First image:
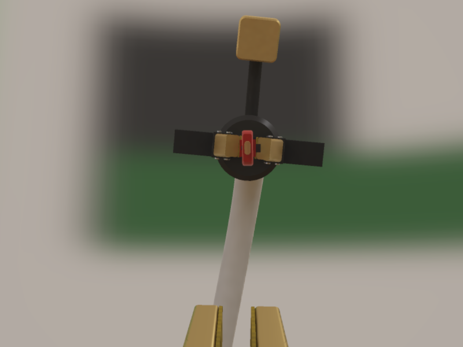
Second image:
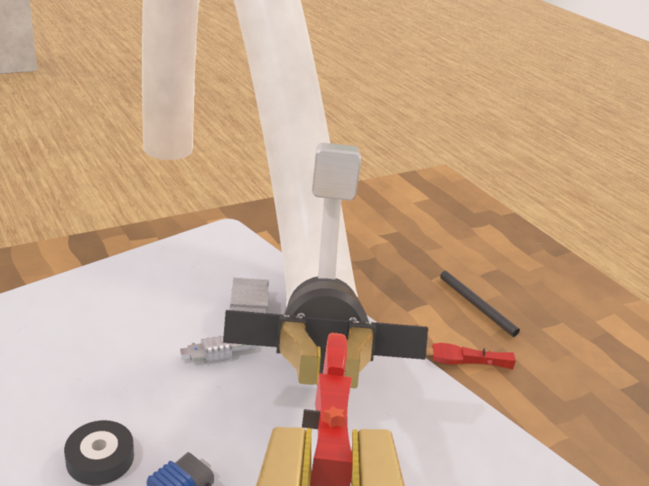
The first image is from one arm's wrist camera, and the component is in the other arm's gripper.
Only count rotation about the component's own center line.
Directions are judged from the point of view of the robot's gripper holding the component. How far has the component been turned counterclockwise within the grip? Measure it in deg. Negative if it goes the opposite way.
-6
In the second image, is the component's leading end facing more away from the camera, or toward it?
away
